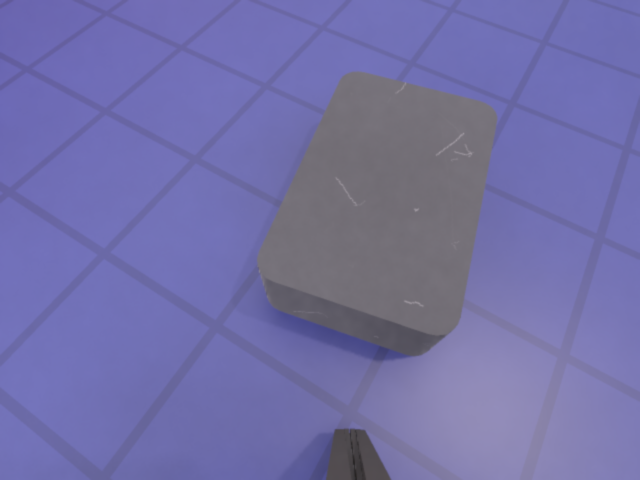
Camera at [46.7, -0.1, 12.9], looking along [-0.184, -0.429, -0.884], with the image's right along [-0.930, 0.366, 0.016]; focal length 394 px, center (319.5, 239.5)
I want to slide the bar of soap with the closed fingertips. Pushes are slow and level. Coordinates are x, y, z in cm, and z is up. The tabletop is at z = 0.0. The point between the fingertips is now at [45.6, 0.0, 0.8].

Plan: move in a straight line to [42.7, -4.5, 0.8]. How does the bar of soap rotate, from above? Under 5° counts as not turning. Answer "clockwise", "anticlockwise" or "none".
none
